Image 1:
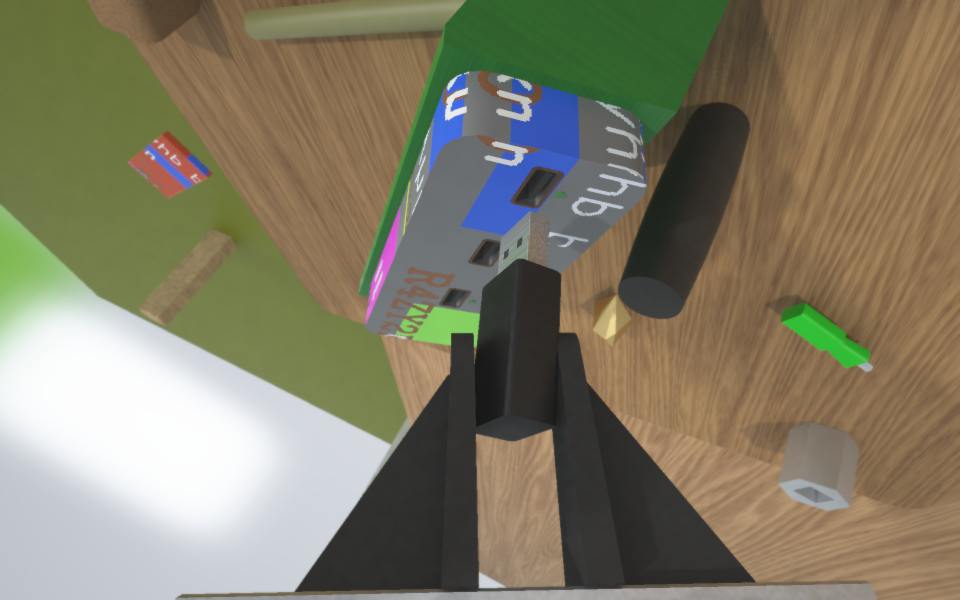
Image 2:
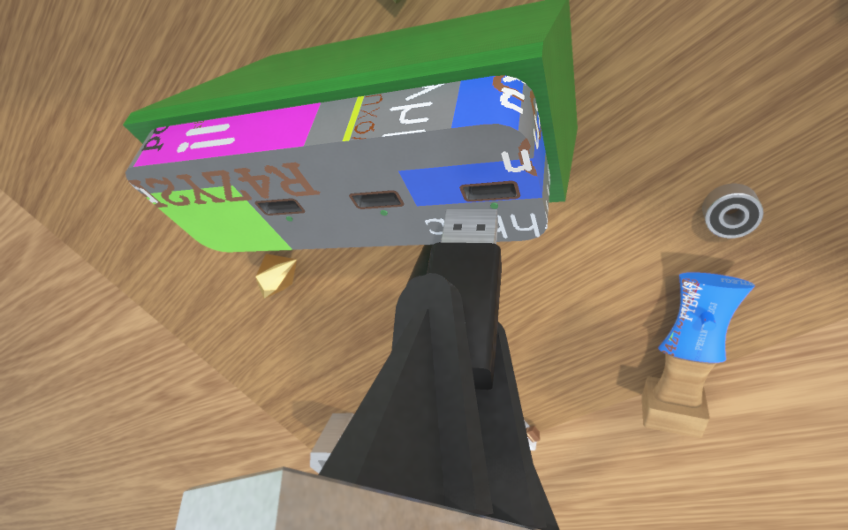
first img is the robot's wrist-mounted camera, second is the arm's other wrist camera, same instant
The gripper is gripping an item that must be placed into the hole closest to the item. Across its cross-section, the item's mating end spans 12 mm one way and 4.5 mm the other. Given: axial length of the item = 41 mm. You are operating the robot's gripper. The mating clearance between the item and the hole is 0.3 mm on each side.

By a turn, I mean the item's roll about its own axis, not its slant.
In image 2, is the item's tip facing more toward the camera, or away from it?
away
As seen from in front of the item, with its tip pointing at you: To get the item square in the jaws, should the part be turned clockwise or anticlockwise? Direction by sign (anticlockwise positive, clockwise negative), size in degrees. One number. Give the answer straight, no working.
-25
